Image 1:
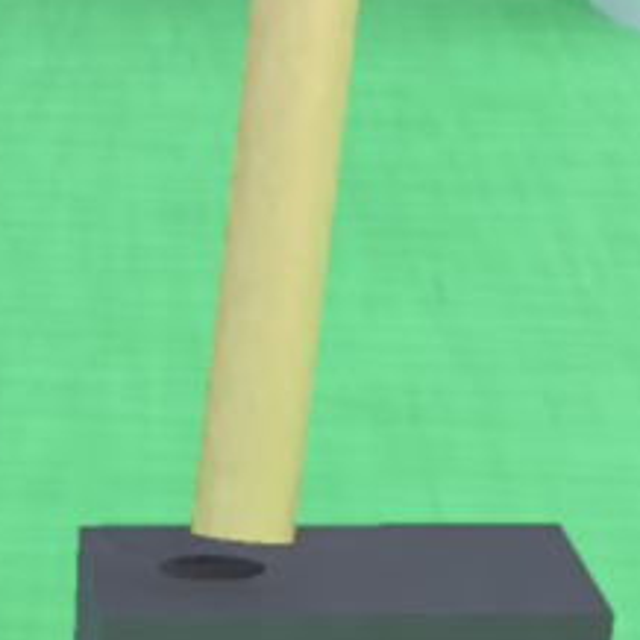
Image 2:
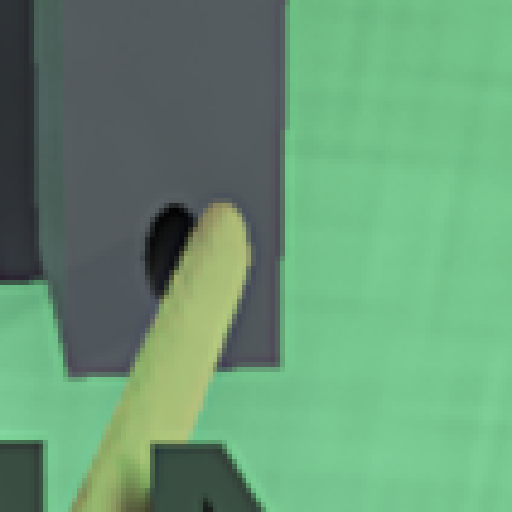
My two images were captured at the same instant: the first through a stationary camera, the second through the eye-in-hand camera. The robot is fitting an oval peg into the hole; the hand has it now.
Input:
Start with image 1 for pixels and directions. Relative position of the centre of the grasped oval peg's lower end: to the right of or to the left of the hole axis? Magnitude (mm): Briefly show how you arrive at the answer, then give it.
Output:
Tip at [241, 536], hole at [211, 567]
Gap along the axis ≈ 5.0 mm
Pushed straight in, it lands at [238, 583]
Its miss has a component of 27.8 px to the right
Scale that way ≈ 10.63 px/mm
Offset = 27.8 / 10.63 = 2.6 mm
Answer: right, 2.6 mm

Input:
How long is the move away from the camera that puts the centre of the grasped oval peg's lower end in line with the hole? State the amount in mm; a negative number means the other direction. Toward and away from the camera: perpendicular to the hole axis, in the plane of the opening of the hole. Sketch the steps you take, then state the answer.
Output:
Image 1: tip at [241, 536], hole at [211, 567]
Image 2: tip at [220, 254], hole at [174, 256]
Let g be the gap along the axis, d the offset away from image 1's camera, and s the offset to the right in image 1
s ≈ 2.6 mm
In image 1 it looks 3.2 mm out along the axis: 0.9 g + 0.43 d = 3.2
In image 2 it looks 4.0 mm across the axis (right is positive): -0.89 d + 0.46 s = 4.0
Solving: g = 5.1 mm, d = -3.2 mm
Answer: 3.2

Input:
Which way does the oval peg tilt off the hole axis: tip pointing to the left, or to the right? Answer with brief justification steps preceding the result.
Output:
Tip at [241, 536]
50 mm back along its center line: [303, 12]
If it were straight, that would be at [271, 30]
The difference has a component of 32.2 px to the right
At about 11.27 px/mm, that's 32.2 / 11.27 = 2.9 mm
Its rear end leans asin(2.9 / 50) = 3° that way, so its tip points to the left
Answer: left

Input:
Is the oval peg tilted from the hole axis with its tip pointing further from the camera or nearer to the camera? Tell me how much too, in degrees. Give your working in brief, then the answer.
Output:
If it were straight, the oval peg would be seen about 65° from end-on
It's seen about 81° from end-on
Its rear end leans 81 - 65 = 16° further from the camera, so its tip points nearer to the camera
Answer: nearer, 16°

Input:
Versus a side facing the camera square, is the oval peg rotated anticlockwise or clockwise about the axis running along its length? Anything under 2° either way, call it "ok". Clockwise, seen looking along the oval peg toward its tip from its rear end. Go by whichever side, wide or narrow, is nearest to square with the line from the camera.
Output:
anticlockwise
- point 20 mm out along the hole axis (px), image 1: [222, 377]
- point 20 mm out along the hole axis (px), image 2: [204, 344]
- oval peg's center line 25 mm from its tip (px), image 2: [186, 339]
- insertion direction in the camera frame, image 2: [-0.11, -0.33, 0.94]
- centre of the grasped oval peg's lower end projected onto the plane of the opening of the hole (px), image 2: [212, 234]

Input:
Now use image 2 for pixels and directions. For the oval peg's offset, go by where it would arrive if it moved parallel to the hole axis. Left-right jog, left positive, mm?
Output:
4.0 mm
